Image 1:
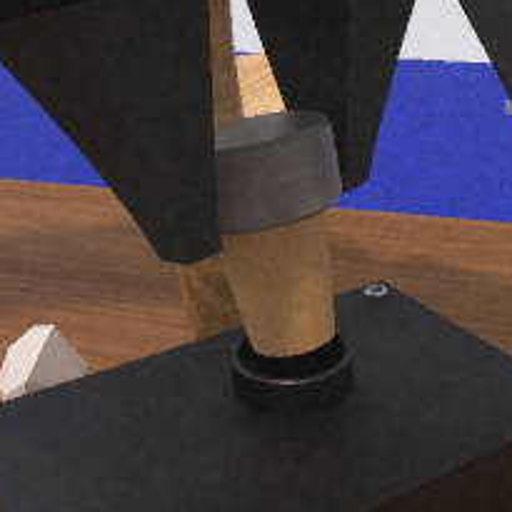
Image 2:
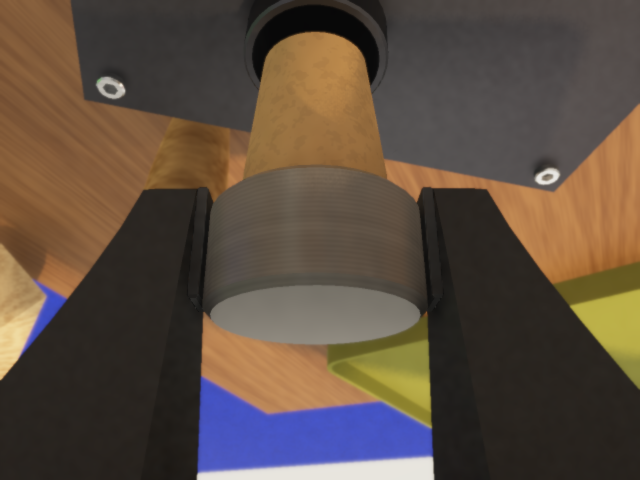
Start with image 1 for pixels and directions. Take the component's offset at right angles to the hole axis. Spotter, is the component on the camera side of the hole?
Yes
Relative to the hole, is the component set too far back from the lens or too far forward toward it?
Too far forward toward the lens, 1 mm.
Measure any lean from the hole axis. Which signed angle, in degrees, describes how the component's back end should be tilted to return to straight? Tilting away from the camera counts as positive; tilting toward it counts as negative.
-6°
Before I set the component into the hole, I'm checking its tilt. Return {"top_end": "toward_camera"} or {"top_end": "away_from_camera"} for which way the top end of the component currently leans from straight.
{"top_end": "away_from_camera"}
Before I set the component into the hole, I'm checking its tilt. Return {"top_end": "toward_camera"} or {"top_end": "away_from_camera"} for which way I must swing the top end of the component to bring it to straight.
{"top_end": "toward_camera"}
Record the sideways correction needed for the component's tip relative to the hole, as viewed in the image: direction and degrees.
Left, 8°
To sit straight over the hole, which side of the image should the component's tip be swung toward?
Left
